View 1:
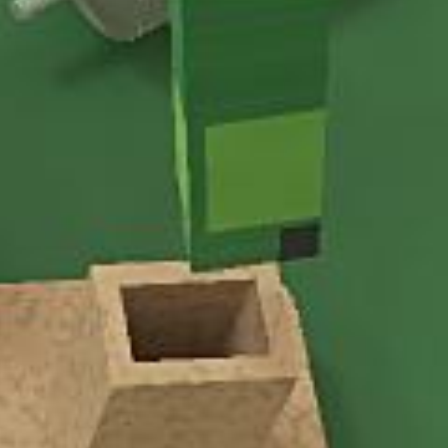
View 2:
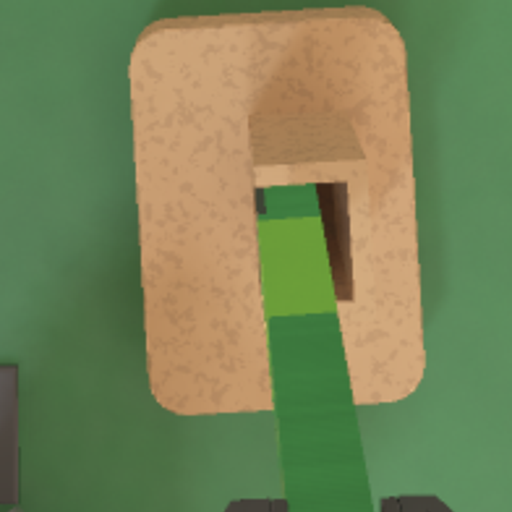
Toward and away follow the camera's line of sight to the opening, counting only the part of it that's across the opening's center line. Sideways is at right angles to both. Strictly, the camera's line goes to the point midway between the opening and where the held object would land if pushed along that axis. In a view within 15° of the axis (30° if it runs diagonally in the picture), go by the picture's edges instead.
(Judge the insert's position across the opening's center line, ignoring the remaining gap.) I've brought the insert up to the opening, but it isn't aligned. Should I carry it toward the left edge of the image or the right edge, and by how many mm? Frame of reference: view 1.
The left edge, 1.5 mm
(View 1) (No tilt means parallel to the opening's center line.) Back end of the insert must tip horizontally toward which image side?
Right
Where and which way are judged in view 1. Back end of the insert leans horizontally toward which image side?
Left
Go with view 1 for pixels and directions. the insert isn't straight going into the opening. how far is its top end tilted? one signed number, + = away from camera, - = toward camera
-6°
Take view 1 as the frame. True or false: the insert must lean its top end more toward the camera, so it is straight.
False
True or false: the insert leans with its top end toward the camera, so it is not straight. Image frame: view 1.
True
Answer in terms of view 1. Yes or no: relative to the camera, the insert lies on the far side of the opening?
Yes
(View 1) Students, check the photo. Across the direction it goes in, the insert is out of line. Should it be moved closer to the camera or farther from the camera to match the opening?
Closer
